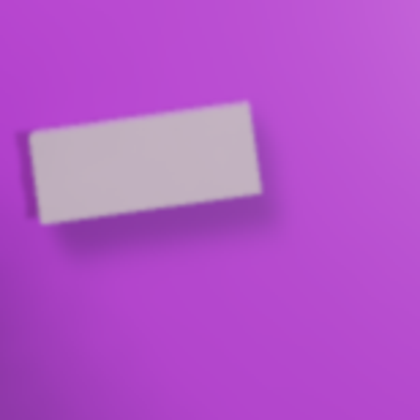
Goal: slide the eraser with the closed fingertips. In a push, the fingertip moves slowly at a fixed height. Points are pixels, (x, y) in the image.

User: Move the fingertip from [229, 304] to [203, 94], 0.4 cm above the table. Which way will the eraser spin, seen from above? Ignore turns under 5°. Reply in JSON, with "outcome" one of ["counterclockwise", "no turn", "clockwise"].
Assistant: {"outcome": "counterclockwise"}
